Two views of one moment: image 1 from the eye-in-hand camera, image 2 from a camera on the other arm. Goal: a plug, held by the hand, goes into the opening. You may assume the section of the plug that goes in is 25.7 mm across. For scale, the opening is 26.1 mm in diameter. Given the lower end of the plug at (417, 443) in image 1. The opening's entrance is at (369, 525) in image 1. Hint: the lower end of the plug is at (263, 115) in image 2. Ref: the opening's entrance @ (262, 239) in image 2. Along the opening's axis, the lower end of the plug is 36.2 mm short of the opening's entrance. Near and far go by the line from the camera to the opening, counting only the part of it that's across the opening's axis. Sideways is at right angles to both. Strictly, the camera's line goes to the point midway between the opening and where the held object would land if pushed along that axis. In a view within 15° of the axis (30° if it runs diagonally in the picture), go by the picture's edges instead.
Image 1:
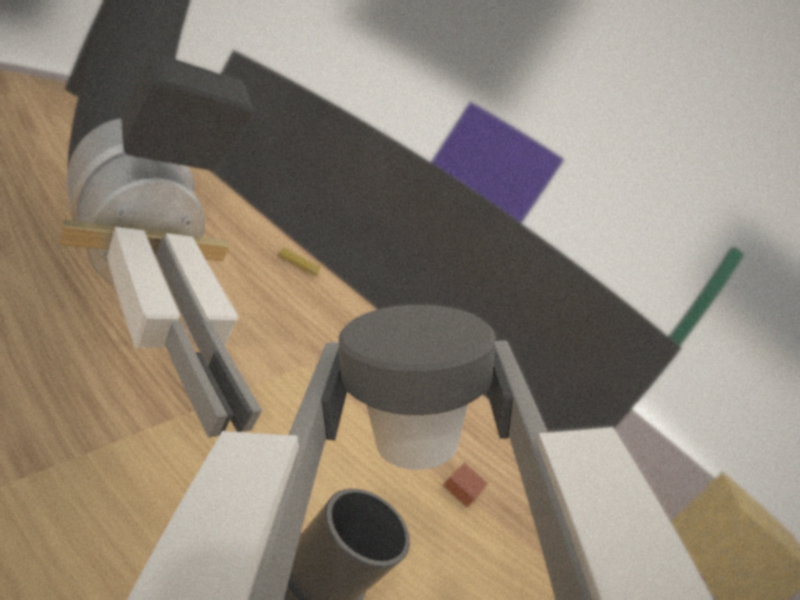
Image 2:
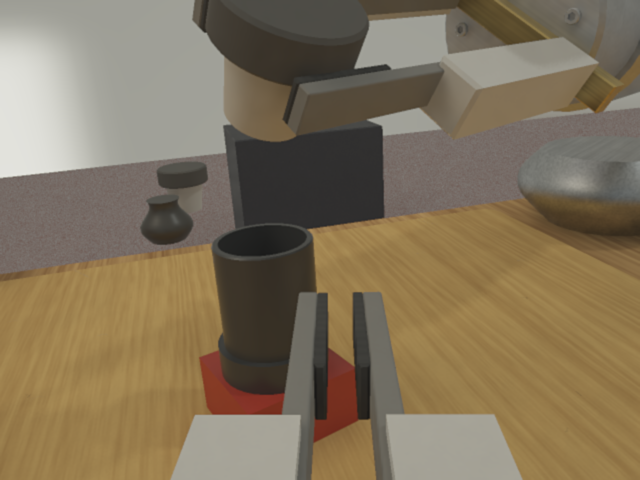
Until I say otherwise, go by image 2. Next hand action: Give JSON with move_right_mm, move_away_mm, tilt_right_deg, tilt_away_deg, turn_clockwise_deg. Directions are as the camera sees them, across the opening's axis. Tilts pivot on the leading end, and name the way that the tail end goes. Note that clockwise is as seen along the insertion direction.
{"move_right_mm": -3.7, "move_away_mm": 4.9, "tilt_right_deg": -16, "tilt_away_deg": 29, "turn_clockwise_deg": 0}
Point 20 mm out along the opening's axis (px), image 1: (404, 488)
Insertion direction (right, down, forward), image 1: [-0.52, 0.79, 0.31]
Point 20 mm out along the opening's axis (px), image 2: (255, 172)
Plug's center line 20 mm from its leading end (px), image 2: (281, 46)
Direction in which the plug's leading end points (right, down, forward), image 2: [-0.28, 0.65, 0.70]
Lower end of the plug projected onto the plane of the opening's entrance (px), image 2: (275, 244)
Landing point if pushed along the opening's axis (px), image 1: (352, 518)

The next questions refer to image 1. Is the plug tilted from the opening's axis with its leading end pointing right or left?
Right

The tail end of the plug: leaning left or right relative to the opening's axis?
Left

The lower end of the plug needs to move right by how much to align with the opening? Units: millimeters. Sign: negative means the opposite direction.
+5.4
